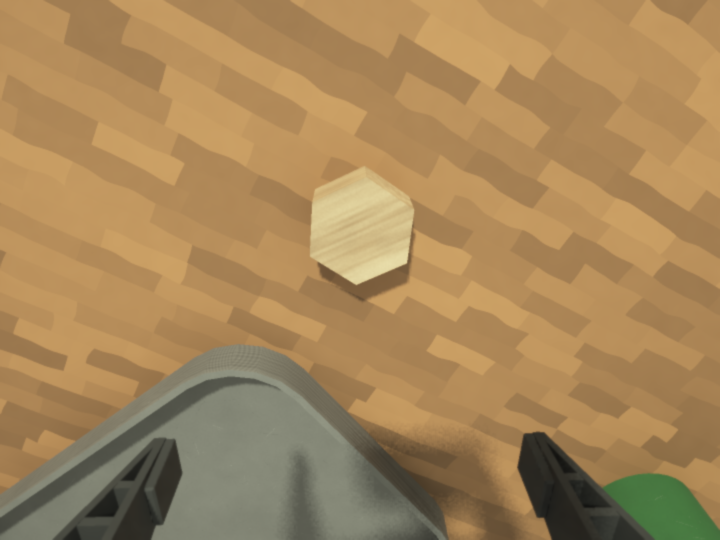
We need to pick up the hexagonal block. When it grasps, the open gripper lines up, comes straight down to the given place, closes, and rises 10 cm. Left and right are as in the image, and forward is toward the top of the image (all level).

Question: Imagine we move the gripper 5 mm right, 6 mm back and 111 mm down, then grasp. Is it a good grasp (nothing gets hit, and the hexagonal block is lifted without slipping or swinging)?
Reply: No.

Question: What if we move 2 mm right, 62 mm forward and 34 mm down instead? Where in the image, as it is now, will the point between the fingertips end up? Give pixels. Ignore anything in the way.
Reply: (355, 178)

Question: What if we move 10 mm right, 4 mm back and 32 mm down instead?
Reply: (380, 385)

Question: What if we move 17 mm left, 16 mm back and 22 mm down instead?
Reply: (297, 435)
